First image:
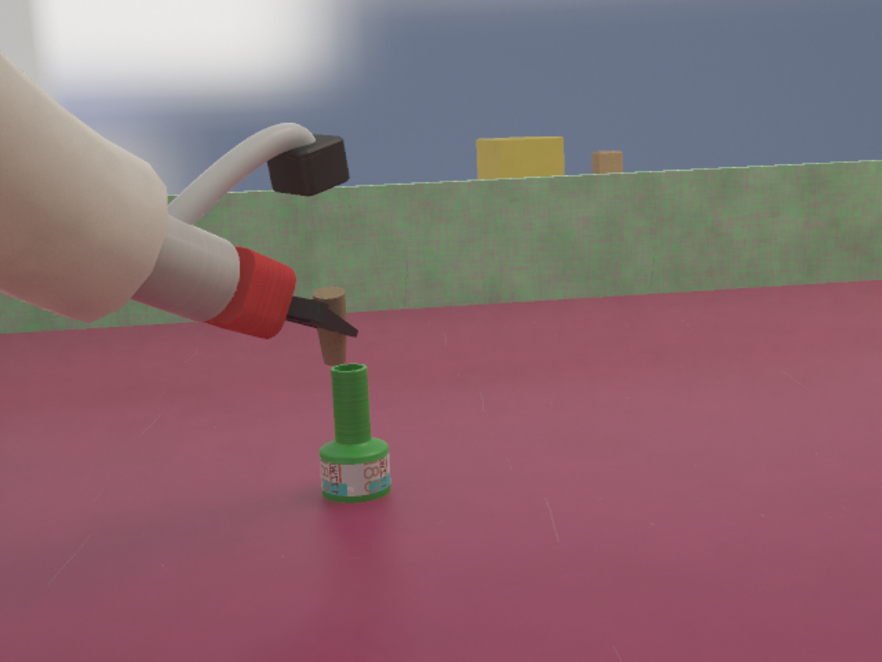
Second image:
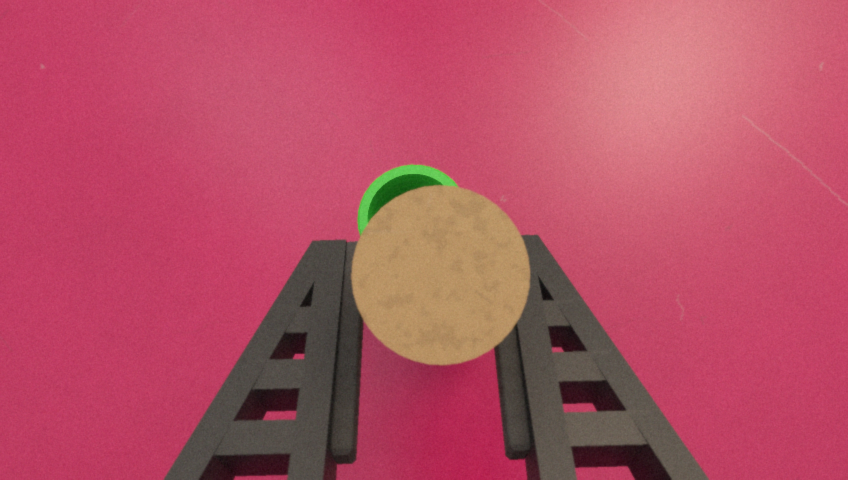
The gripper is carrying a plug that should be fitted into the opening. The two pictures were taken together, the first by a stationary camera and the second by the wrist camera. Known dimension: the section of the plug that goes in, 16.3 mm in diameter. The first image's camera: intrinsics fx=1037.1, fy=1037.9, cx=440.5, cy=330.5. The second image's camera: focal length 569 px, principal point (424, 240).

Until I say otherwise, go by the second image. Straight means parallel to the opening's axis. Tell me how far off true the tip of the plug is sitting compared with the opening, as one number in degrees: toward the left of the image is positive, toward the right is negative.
9°

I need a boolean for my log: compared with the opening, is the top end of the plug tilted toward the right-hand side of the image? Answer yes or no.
yes

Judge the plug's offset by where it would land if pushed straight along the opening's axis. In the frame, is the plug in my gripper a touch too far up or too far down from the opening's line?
down

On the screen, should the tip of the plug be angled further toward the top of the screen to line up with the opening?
No

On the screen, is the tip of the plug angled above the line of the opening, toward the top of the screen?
Yes
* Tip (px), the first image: (334, 360)
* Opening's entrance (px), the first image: (348, 367)
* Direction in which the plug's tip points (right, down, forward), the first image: [0.04, 0.91, 0.42]
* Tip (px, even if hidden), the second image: (415, 272)
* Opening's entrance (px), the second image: (412, 216)
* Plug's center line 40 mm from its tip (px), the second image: (441, 274)
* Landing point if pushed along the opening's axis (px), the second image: (419, 278)
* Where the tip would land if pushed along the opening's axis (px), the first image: (335, 371)

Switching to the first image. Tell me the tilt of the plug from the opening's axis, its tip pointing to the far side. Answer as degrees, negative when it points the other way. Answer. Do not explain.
+14
